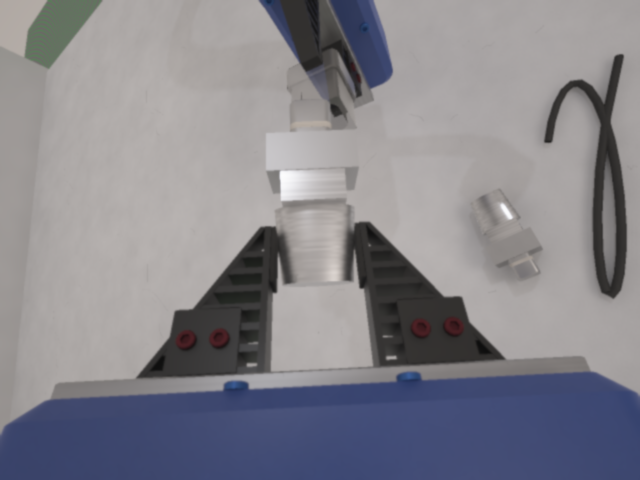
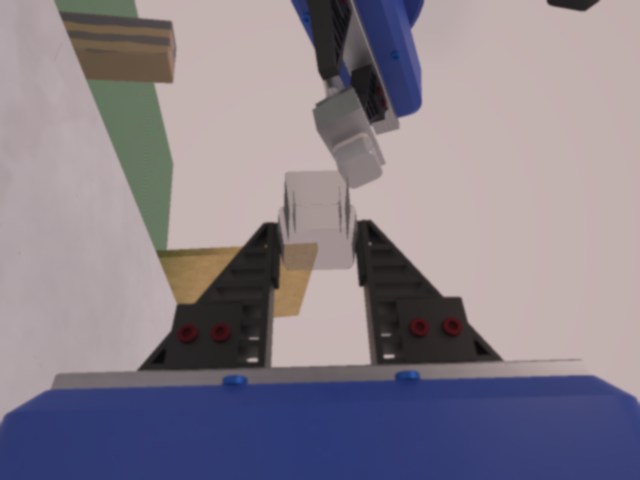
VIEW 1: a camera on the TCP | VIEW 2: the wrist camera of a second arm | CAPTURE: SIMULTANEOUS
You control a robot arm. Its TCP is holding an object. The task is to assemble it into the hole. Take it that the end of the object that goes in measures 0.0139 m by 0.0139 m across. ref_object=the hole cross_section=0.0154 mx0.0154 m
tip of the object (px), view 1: [309, 111]
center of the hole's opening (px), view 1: [325, 122]
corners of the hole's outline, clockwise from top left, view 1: [299, 117], [335, 102], [350, 127], [316, 140]
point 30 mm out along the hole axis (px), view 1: [331, 185]
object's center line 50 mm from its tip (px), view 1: [316, 247]
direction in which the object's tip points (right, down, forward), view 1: [-0.05, -0.95, 0.29]
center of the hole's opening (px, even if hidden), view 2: [316, 191]
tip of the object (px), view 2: [361, 171]
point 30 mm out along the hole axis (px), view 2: [315, 134]
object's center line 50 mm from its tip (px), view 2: [337, 97]
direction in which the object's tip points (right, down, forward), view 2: [0.14, 0.77, -0.62]
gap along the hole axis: 8.4 mm
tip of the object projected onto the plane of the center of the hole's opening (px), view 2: [363, 189]
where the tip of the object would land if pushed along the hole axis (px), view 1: [308, 94]

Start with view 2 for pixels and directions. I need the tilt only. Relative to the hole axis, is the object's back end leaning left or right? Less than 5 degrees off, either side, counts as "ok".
left

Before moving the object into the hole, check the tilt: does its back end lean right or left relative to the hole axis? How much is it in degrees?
left, 7 degrees

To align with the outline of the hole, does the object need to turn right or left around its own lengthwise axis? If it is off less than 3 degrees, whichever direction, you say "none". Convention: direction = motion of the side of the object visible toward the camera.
right

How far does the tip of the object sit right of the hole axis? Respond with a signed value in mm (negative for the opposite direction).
+16.0

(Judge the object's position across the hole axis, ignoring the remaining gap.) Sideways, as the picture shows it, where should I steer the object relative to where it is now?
Further left

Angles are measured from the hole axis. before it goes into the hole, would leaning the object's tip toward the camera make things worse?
yes

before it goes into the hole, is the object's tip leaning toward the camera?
yes
